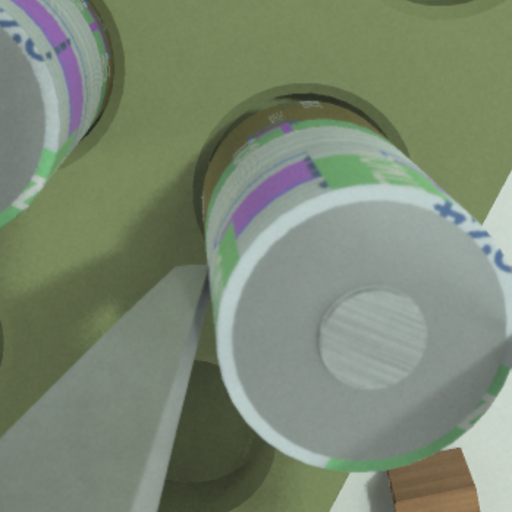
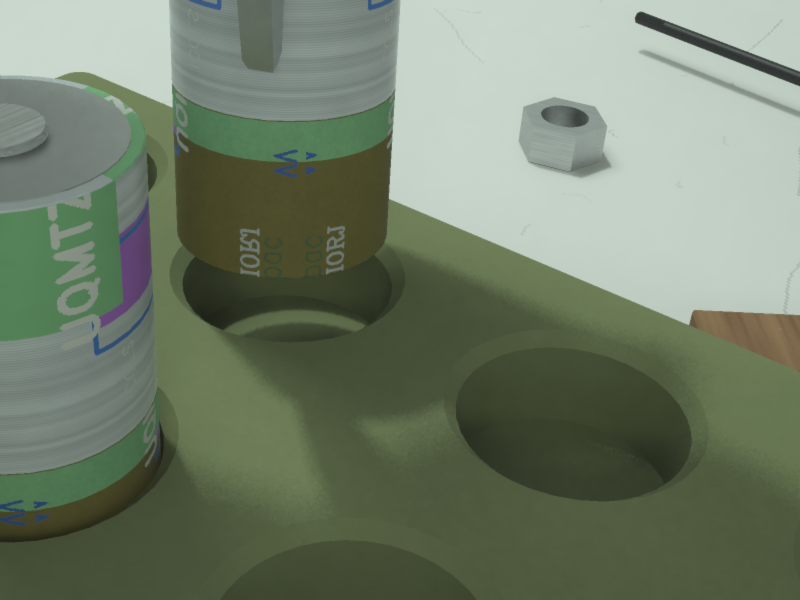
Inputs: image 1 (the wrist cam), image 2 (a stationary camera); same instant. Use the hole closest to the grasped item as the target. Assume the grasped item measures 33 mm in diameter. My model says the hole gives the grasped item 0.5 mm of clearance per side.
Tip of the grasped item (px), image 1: (304, 201)
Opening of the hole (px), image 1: (304, 194)
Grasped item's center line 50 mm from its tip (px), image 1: (354, 302)
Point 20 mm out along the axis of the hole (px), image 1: (310, 228)
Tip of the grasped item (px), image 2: (282, 229)
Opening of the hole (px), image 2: (288, 271)
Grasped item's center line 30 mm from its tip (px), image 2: (284, 46)
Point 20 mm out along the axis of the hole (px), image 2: (291, 162)
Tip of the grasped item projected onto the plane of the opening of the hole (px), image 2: (281, 272)
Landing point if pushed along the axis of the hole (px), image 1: (301, 188)

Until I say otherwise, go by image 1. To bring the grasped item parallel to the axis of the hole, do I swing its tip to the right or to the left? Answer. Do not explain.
Right

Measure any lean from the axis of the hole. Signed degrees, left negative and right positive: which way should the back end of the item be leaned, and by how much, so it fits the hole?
-5°

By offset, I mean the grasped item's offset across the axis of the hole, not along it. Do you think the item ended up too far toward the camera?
Yes

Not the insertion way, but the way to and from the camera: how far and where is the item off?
1 mm too close to the camera

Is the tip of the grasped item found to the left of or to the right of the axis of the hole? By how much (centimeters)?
0.0 cm

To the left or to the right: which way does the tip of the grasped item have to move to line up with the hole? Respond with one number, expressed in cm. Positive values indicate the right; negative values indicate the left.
0.0

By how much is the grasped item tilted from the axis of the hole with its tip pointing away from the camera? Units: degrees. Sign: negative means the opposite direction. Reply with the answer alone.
1

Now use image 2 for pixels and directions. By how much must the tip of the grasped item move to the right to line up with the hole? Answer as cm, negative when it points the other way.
0.1
